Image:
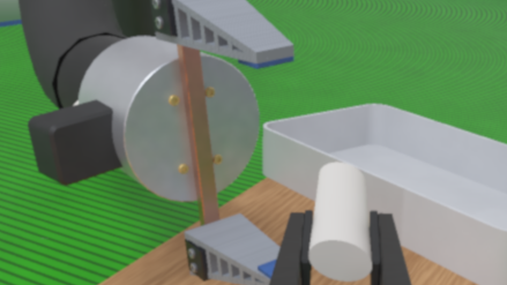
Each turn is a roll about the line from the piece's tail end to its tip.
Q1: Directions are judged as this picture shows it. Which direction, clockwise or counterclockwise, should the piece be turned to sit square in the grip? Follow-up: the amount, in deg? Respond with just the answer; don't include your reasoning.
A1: counterclockwise, 16°
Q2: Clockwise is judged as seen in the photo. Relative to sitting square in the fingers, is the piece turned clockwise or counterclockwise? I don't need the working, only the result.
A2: clockwise
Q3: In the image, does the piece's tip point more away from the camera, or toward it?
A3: away
